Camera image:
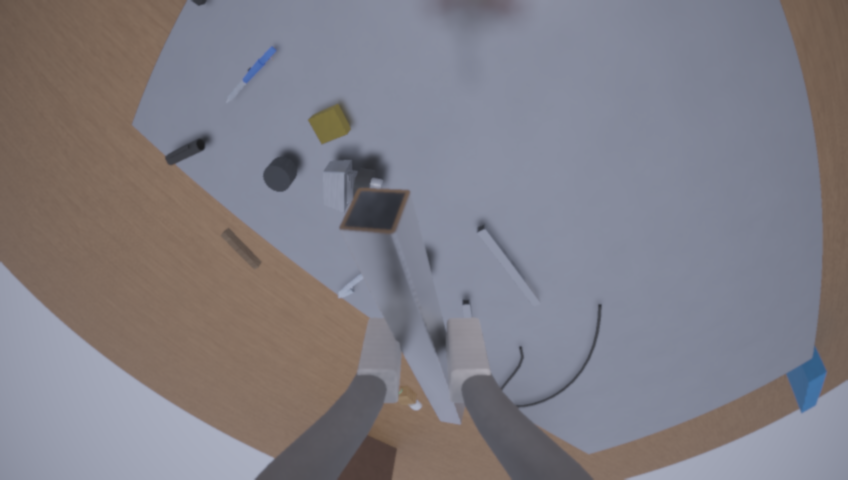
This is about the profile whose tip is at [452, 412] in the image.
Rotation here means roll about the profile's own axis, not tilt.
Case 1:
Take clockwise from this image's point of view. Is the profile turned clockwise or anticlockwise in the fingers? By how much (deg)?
clockwise, 14°
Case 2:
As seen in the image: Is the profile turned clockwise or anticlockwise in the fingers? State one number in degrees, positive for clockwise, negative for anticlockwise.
14
